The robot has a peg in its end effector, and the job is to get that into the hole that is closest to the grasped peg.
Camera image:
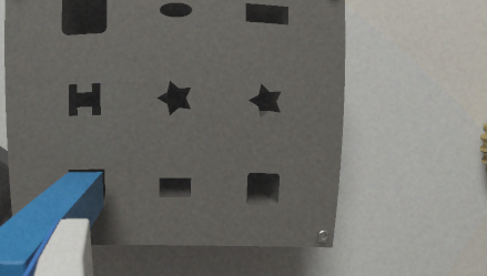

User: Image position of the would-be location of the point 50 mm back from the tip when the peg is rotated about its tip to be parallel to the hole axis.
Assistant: [54, 218]
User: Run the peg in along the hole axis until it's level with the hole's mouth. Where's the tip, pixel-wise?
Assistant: [89, 186]
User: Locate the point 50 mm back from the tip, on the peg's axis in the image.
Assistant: [54, 225]
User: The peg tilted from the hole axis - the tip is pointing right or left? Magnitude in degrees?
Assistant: Right, 0.3 degrees
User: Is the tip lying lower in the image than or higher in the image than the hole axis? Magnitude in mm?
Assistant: Higher, 1 mm
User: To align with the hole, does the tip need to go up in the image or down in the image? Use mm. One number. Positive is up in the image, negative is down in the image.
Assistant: -1
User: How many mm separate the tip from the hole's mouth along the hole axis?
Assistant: Hard to tell from nearly end-on: roughly 5 to 24 mm. A side view would help.
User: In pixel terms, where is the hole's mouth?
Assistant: [86, 187]
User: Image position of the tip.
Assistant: [85, 189]
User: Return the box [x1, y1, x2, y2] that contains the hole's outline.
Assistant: [68, 169, 105, 206]
